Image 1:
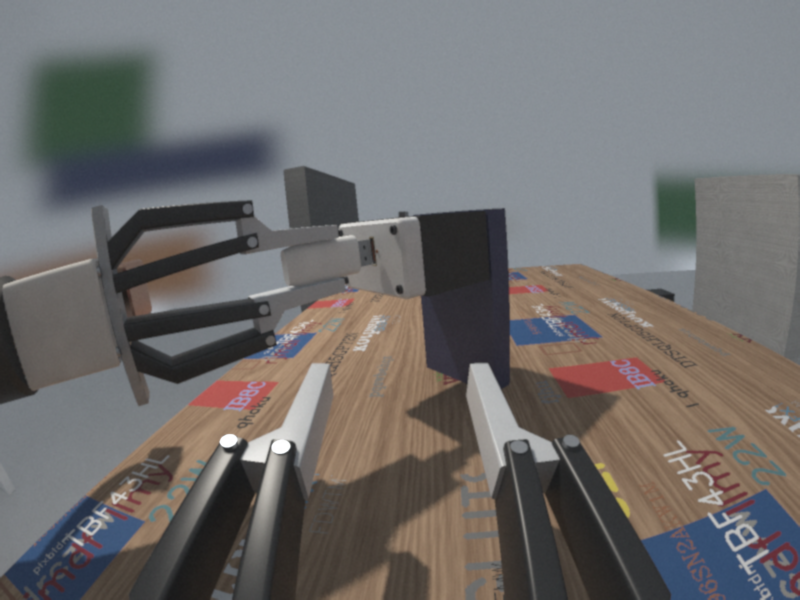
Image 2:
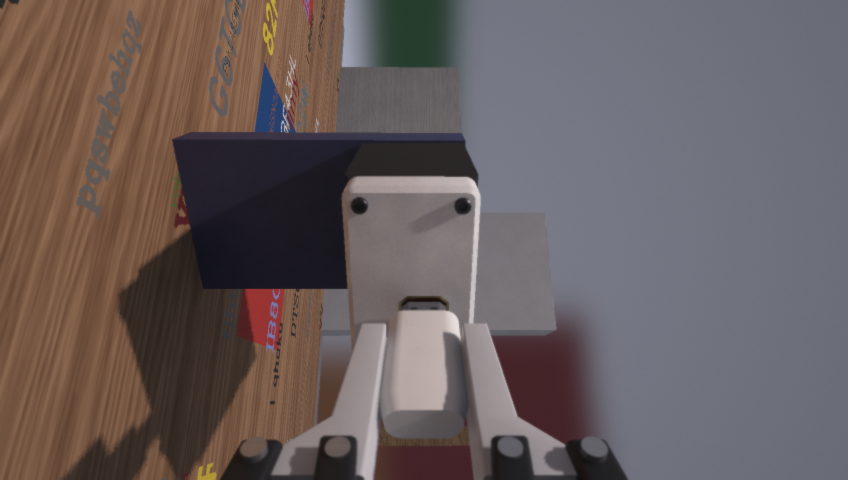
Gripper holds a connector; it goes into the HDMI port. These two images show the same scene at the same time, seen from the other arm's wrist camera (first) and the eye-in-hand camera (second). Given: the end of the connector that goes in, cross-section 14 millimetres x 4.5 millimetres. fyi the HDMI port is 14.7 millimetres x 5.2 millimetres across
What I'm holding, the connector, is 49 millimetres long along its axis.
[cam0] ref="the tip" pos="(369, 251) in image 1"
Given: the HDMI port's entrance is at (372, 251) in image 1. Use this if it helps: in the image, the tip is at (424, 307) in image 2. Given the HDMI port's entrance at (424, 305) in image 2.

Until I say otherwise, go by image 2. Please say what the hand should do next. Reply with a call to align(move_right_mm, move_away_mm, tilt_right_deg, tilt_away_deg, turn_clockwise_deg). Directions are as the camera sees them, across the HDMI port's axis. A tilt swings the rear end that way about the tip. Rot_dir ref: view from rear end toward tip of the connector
align(0.0, 0.1, 1, 0, 0)
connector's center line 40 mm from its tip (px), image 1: (302, 264)
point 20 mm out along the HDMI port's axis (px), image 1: (340, 256)
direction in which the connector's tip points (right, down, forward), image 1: [0.80, -0.23, 0.56]
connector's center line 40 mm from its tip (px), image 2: (424, 394)
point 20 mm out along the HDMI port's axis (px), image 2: (424, 341)
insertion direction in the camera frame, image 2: [-0.01, -0.39, 0.92]
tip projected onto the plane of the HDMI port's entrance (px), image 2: (423, 304)
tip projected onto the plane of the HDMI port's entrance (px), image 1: (371, 251)
